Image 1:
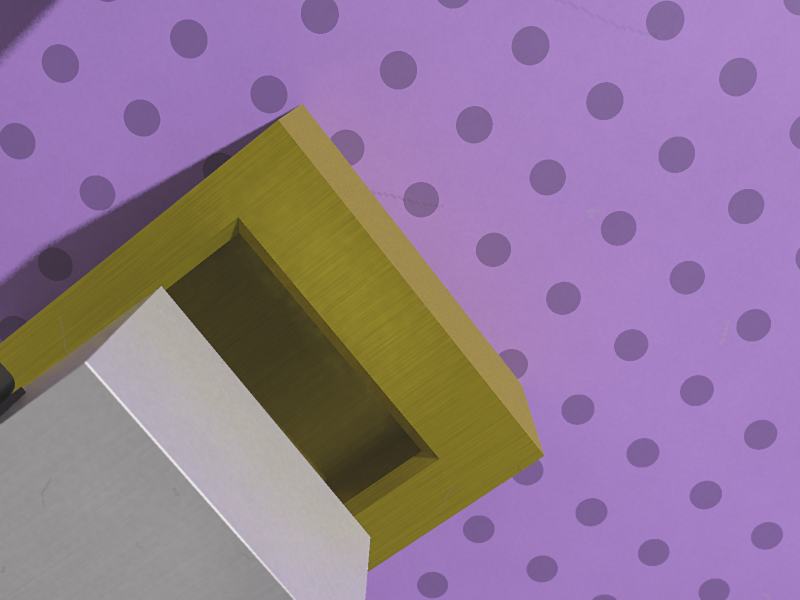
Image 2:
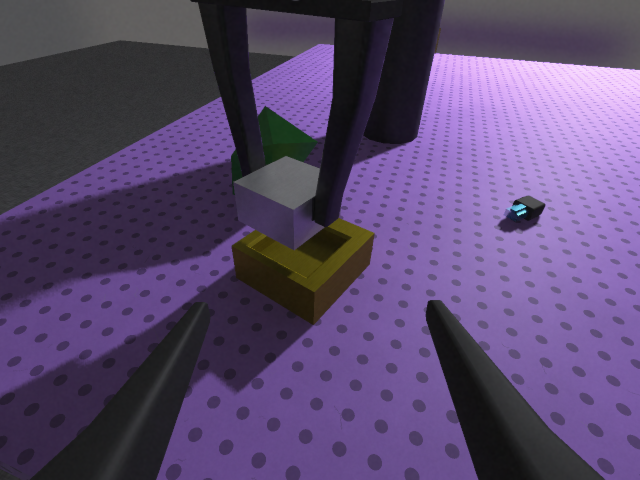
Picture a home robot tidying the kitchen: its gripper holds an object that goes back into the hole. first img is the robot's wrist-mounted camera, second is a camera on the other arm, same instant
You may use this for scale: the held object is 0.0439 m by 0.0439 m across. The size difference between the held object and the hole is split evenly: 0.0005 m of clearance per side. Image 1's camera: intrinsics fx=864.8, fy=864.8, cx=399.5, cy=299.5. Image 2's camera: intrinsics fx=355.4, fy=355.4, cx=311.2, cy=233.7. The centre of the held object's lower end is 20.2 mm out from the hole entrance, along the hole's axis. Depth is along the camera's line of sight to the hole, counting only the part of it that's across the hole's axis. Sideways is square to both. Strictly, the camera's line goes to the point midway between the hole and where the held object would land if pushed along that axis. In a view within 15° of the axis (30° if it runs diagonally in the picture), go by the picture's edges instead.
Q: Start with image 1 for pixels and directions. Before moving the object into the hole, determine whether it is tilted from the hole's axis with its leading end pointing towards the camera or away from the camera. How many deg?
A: Away, 0.1°

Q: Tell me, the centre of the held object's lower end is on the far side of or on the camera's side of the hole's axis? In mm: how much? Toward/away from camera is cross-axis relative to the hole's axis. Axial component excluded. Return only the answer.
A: Far side, 4 mm

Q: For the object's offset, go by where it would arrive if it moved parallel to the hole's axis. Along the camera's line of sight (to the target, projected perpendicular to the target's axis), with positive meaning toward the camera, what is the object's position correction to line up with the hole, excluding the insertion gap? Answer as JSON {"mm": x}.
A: {"mm": 4}

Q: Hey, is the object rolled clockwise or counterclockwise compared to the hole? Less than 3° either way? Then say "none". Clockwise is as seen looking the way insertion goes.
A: none

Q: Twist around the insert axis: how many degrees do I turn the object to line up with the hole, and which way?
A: 1.6°, counterclockwise
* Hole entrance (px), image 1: (221, 431)
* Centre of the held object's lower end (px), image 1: (143, 503)
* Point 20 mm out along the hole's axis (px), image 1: (190, 497)
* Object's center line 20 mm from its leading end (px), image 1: (91, 595)
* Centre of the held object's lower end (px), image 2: (290, 217)
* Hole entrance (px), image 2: (300, 241)
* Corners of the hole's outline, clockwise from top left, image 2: (250, 245), (294, 213), (347, 237), (306, 275)
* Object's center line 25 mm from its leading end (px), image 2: (289, 181)
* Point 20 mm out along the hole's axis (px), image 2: (299, 215)
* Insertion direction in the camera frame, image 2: [-0.02, 0.79, 0.61]
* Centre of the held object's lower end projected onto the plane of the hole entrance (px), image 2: (290, 243)
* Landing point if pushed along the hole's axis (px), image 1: (181, 436)
